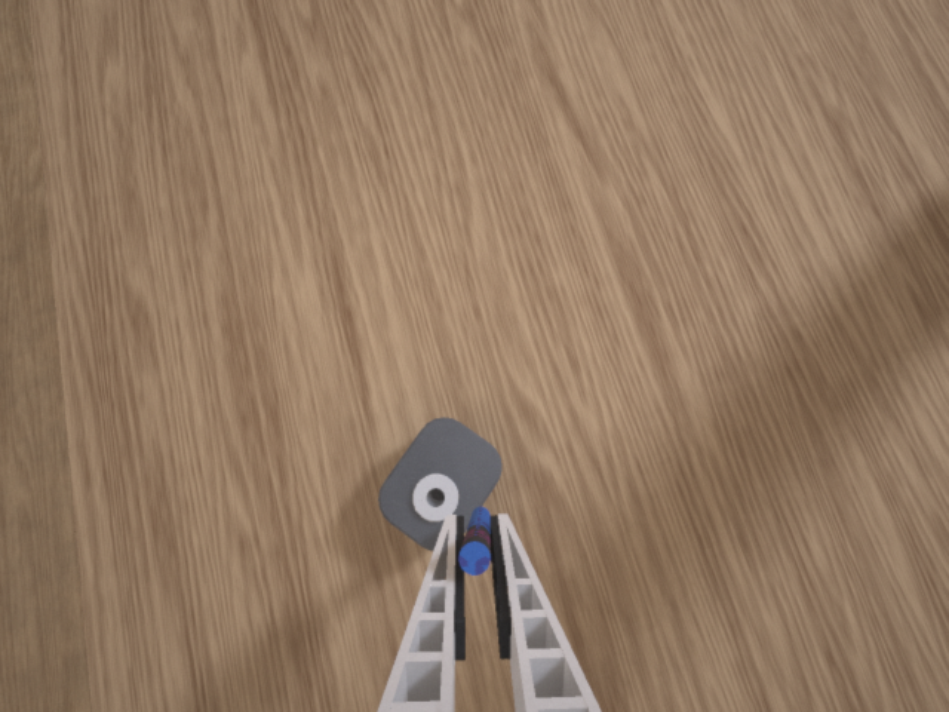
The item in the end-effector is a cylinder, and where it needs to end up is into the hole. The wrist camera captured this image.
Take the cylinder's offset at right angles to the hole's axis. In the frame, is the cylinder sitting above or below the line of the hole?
Below
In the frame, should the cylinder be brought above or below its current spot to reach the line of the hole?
Above
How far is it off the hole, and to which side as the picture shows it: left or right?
18.2 mm to the right
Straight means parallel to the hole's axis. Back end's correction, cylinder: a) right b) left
a
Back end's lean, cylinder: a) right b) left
b
